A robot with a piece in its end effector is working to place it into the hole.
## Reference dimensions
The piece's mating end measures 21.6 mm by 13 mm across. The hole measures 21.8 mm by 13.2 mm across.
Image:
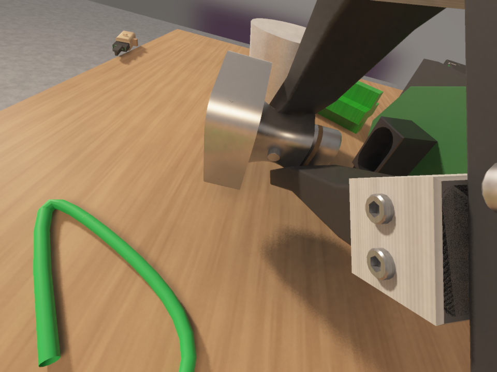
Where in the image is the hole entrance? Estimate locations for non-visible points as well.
(373, 151)
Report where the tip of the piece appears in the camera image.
(329, 152)
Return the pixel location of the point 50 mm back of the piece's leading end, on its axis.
(217, 123)
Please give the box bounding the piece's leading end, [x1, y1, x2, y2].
[319, 131, 341, 170]
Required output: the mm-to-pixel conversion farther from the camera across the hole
1.7
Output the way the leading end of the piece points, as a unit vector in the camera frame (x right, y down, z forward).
[0.97, 0.23, 0.07]
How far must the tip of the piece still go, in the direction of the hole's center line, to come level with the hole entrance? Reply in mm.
17 mm
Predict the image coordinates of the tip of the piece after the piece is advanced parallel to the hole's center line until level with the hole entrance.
(362, 154)
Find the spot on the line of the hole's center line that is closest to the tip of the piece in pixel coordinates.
(339, 148)
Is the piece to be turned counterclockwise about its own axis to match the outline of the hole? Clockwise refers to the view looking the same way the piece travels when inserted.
yes
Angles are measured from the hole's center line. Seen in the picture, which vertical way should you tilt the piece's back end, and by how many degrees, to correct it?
Down, 8.8°
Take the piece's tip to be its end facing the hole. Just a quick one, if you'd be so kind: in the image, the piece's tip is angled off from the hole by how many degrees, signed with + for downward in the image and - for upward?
+8.8°
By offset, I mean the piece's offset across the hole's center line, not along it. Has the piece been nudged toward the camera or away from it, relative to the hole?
Away from it
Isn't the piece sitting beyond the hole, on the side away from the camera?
Yes
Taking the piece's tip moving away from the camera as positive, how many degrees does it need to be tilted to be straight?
12.5°
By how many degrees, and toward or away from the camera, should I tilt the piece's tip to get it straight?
12.5 degrees, away from the camera.
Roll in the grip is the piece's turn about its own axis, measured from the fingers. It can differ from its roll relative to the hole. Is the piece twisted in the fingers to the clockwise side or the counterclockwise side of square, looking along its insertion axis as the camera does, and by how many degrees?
the counterclockwise side, 30.7 degrees
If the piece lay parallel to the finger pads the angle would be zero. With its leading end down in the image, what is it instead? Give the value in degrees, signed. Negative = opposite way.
15.7
